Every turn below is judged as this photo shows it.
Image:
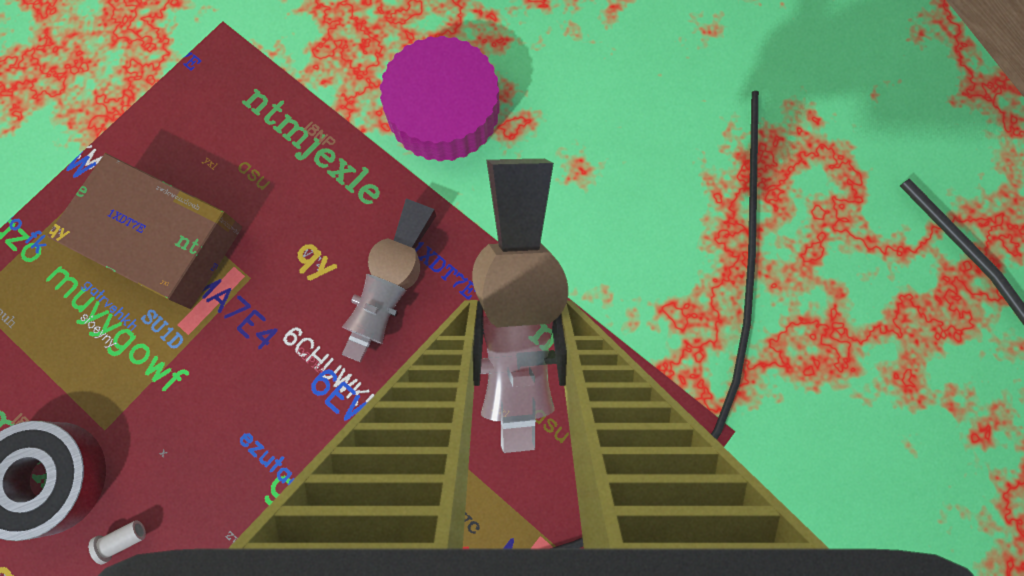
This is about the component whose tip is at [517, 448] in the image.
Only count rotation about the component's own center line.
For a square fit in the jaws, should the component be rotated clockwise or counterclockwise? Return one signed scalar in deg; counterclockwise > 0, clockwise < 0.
-11
